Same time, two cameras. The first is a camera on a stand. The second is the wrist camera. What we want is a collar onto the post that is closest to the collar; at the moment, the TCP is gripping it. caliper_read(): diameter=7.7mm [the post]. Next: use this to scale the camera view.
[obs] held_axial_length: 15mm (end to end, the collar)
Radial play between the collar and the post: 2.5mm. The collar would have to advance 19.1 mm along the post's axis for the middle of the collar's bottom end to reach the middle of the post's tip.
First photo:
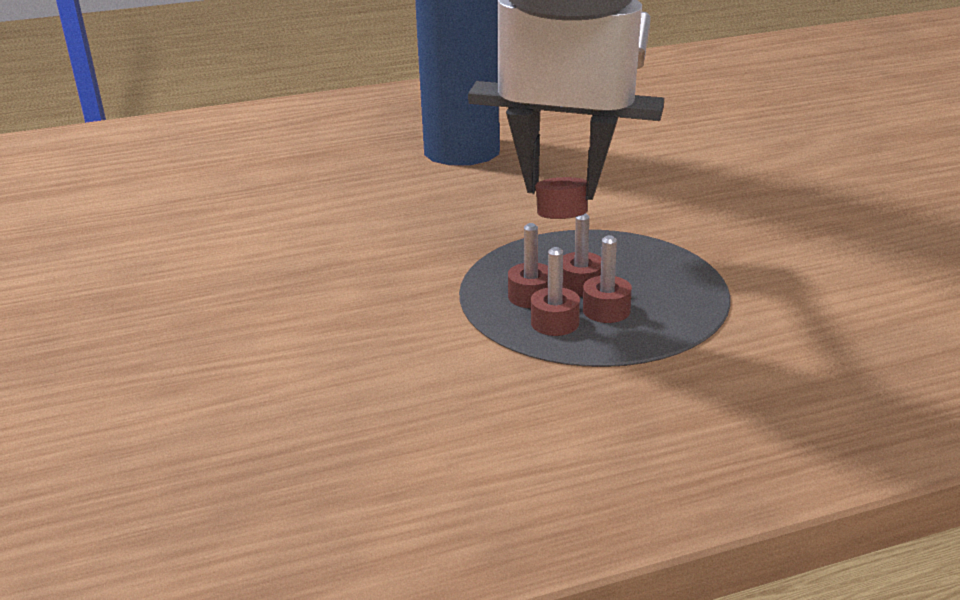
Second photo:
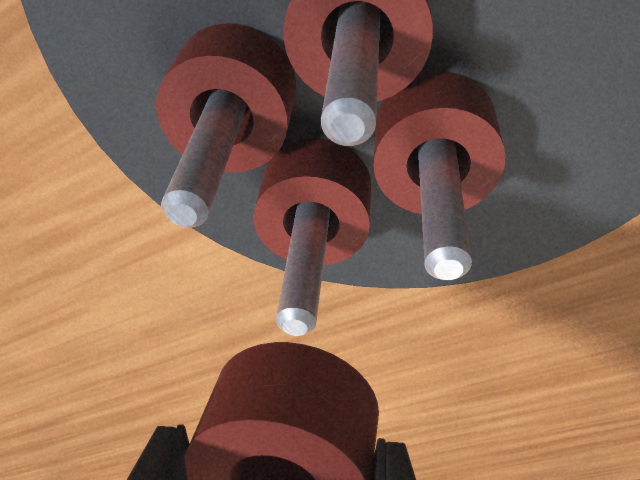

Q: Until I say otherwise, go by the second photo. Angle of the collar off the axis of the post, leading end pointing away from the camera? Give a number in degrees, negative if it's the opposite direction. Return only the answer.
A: 9
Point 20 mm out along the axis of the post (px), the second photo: [280, 422]
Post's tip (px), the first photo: [555, 249]
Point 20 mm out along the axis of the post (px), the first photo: [556, 214]
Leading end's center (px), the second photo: [296, 403]
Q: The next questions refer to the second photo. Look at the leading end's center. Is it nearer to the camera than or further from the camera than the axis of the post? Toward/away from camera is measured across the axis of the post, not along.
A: Nearer
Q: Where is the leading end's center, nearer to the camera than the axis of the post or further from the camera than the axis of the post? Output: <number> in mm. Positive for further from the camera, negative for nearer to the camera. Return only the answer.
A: -4.9
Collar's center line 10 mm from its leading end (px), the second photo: [282, 455]
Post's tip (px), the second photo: [295, 327]
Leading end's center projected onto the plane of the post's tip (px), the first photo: [562, 245]
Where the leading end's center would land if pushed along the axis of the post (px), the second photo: [309, 312]
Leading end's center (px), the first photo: [562, 212]
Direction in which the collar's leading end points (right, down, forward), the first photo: [0.08, 0.94, 0.35]
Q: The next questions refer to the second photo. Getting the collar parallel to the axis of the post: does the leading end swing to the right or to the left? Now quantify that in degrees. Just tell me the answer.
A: Left, 6°
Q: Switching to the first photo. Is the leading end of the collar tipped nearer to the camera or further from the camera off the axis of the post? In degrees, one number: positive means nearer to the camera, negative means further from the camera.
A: 10
